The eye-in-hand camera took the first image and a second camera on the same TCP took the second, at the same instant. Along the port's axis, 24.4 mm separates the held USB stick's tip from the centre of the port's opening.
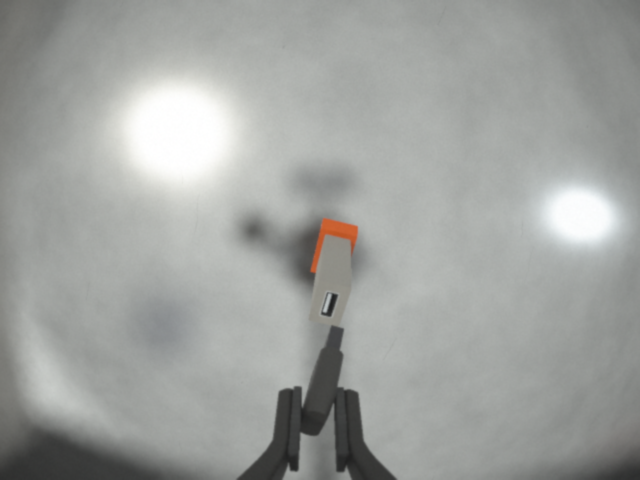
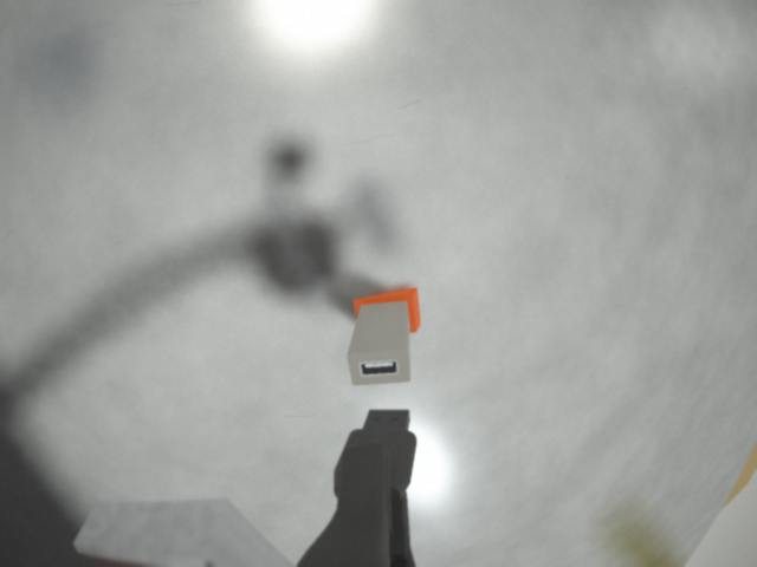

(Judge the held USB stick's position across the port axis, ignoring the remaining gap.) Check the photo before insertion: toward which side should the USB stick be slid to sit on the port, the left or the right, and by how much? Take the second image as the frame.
The left, 4.9 mm
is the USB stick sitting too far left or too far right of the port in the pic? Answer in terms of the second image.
too far right
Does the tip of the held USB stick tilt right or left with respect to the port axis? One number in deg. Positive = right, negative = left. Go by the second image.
7
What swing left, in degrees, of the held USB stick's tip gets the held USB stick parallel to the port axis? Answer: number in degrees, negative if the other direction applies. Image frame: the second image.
7
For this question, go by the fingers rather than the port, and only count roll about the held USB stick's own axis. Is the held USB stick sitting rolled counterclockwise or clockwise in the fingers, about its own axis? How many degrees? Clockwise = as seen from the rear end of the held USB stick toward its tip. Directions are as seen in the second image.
11 degrees clockwise
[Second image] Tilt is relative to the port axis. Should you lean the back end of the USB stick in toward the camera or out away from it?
away
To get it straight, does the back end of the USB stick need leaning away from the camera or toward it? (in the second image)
Away from the camera
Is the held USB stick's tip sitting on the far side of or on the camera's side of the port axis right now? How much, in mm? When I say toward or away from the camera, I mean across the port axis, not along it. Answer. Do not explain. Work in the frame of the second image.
0.8 mm to the far side
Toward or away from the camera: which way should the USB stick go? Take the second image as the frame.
Toward the camera
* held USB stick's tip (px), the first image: (333, 337)
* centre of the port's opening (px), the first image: (329, 304)
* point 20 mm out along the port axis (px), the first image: (326, 337)
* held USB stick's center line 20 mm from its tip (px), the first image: (322, 384)
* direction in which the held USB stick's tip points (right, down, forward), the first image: [0.21, -0.49, 0.85]
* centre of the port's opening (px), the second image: (378, 368)
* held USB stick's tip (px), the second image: (389, 415)
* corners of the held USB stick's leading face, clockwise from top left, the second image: (369, 408), (409, 408), (410, 421), (370, 421)
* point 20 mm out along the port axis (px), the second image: (374, 402)
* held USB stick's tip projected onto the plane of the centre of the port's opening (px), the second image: (392, 371)
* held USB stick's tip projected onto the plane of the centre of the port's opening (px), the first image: (336, 296)
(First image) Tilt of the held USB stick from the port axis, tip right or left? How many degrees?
7 degrees right
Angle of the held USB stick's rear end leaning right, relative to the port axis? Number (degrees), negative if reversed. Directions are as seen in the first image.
-7
